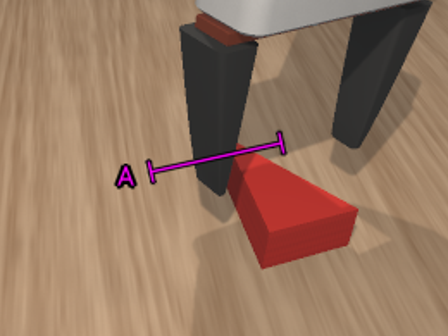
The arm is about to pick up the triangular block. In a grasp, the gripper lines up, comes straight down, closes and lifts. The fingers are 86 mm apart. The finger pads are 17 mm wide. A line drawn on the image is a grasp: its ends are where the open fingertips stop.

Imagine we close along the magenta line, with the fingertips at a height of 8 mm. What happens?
It's held firmly, and lifts cleanly.
